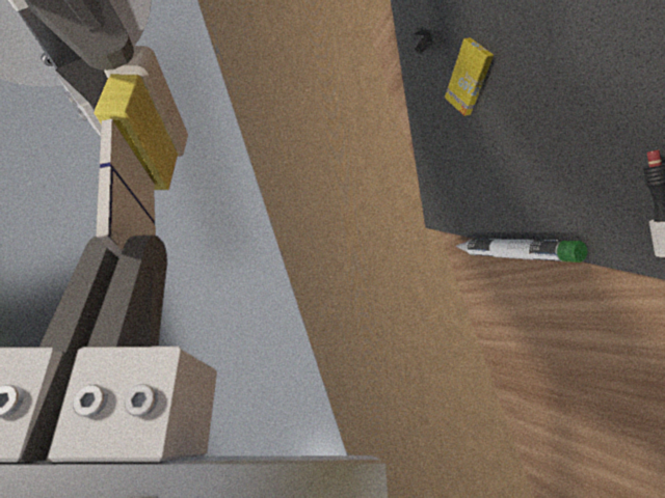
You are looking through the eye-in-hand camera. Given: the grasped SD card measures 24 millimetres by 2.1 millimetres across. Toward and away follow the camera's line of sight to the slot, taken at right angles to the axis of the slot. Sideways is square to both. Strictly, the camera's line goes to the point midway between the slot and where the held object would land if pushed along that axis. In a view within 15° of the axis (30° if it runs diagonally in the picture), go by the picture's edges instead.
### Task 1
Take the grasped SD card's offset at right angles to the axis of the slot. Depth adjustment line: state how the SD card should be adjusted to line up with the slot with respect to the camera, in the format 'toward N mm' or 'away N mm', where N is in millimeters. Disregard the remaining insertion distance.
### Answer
away 1.9 mm

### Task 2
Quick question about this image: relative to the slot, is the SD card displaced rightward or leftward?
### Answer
It's displaced leftward.

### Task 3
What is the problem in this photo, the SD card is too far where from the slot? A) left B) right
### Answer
A

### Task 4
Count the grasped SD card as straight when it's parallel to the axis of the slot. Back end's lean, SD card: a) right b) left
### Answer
a

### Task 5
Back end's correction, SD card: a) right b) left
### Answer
b
